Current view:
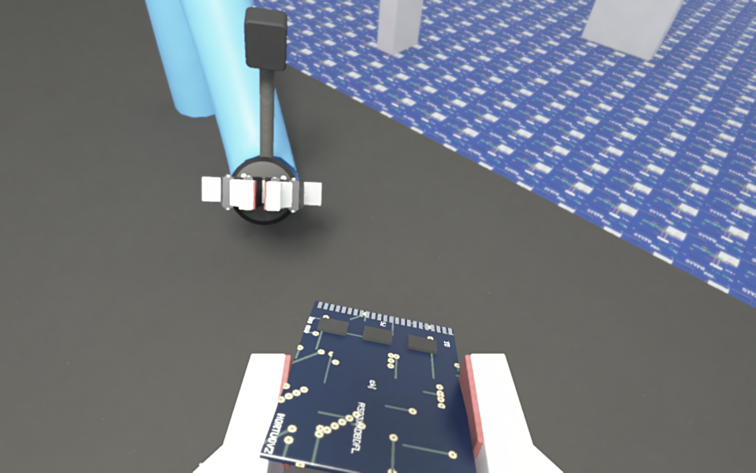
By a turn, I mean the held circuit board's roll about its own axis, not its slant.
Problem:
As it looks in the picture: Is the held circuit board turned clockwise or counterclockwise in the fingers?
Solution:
clockwise
